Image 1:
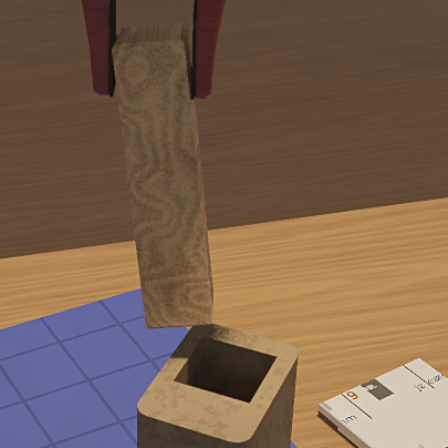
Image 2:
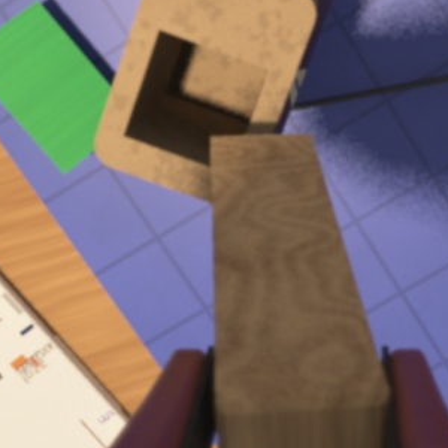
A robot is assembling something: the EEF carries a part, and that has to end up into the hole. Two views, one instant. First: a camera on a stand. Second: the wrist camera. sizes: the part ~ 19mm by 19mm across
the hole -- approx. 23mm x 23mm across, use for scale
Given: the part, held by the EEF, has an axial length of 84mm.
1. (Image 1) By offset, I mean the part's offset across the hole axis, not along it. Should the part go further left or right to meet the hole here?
right
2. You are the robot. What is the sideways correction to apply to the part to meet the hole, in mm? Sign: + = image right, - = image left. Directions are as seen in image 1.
+13.6 mm
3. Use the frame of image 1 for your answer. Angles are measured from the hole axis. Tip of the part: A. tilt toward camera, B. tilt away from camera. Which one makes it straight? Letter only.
B
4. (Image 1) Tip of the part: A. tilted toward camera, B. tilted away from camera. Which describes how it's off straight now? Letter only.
A
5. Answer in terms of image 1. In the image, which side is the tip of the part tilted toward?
Right
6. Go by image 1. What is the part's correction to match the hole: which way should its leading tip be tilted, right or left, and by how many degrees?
Left, 7 degrees
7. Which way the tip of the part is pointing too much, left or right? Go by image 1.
It points too much to the right.
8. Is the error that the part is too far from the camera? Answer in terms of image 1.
Yes
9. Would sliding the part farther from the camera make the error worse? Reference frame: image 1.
Yes
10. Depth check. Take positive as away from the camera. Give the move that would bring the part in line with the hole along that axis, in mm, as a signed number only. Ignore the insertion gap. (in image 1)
-13.3
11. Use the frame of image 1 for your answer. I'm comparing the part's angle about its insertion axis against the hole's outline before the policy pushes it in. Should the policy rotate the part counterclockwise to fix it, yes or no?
No.
